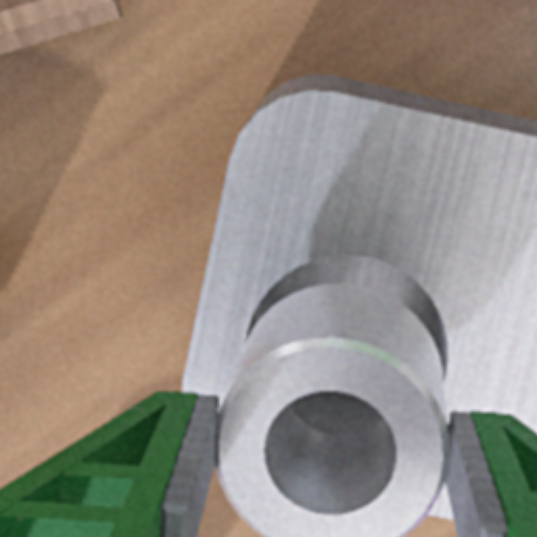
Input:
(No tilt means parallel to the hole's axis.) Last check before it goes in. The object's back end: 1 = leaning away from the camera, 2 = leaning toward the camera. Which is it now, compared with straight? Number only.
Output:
1

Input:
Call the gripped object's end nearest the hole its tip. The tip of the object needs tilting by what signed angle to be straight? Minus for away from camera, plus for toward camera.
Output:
-2°

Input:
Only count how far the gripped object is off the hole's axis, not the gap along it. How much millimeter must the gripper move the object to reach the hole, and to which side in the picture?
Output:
1 mm to the right

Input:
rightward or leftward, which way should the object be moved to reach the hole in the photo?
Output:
rightward

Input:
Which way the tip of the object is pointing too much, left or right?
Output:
It points too much to the right.
